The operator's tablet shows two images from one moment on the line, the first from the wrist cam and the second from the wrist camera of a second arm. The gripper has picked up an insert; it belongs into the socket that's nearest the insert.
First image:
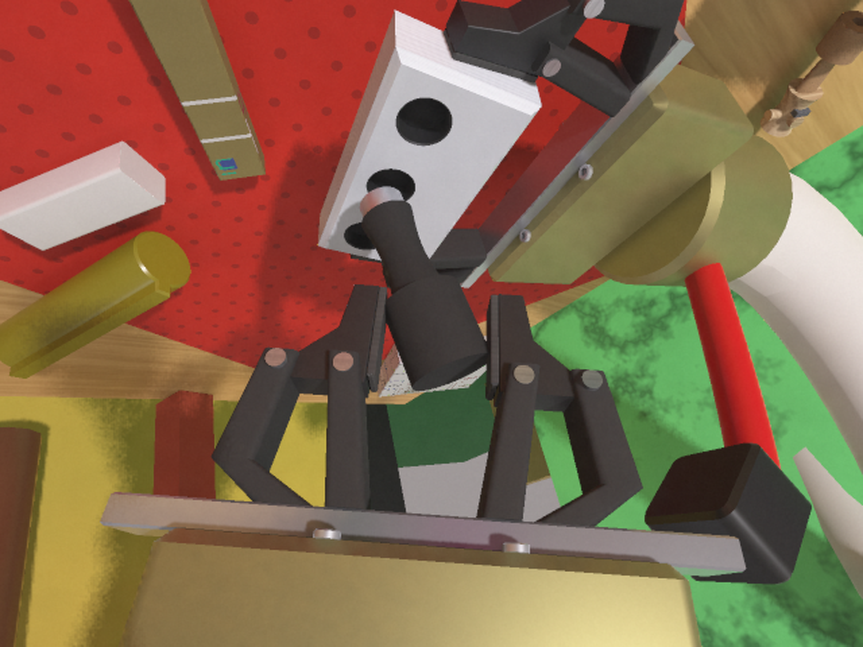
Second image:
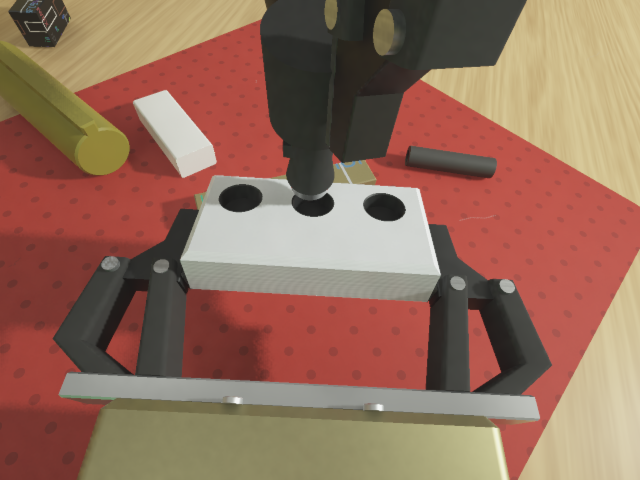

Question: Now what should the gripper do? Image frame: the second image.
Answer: Swing the insert's back end 20 deg away from the camera, pivoting on its tip. Shift the insert 1 mm right and 3 mm towards the camera. Then push it straight in.
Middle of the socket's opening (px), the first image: [391, 187]
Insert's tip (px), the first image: [380, 201]
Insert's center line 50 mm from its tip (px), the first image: [446, 358]
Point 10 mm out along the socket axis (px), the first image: [391, 214]
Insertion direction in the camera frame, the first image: [-0.05, -0.88, 0.48]
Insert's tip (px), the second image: [309, 184]
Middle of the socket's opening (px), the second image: [312, 202]
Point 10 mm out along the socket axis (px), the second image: [314, 177]
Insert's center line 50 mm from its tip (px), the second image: [317, 48]
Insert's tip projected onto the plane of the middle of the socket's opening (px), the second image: [309, 196]
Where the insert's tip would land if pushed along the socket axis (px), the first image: [380, 188]
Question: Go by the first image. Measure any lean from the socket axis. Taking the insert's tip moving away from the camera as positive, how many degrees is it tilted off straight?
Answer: -6°
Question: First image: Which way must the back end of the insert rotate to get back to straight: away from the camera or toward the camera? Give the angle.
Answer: Toward the camera, 6°
